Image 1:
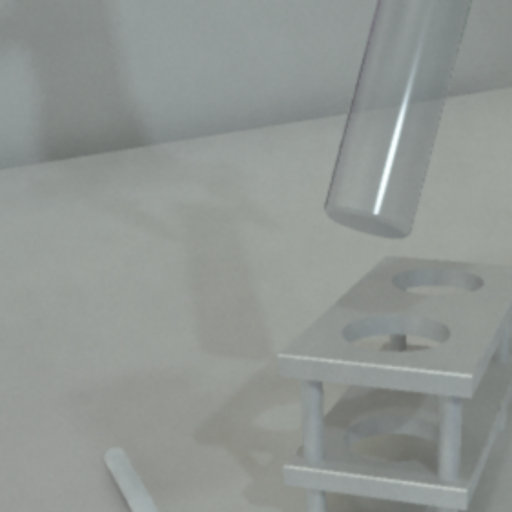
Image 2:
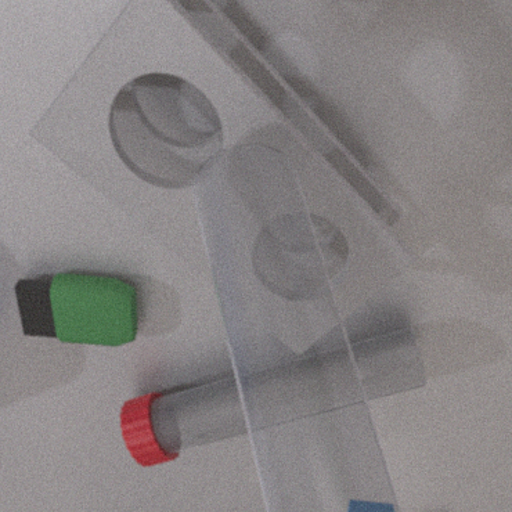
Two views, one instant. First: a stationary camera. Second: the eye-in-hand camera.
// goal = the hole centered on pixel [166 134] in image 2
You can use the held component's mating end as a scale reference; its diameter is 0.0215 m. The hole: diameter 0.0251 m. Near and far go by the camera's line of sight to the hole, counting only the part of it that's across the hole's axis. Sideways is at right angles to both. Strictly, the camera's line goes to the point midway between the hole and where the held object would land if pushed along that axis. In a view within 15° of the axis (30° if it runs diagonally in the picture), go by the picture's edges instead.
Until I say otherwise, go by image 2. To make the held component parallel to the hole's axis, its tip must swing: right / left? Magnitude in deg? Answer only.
21° right
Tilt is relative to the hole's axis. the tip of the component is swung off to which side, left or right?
left
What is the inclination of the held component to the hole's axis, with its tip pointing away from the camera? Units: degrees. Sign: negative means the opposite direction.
-20
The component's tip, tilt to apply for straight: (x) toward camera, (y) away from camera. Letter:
y
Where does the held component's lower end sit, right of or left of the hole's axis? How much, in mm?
17.9 mm right
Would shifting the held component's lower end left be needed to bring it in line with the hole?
yes
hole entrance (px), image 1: (396, 332)
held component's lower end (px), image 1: (366, 225)
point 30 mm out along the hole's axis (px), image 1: (396, 200)
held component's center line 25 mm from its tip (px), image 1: (393, 123)
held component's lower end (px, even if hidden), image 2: (244, 181)
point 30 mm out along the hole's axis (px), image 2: (144, 187)
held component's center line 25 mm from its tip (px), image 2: (271, 281)
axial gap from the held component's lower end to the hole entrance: 20.6 mm
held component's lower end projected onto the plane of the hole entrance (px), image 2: (249, 146)
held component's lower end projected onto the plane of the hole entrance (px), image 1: (367, 308)
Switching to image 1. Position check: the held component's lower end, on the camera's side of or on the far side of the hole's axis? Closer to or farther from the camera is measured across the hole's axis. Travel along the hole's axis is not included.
far side
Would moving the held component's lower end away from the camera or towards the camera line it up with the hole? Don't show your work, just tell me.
towards
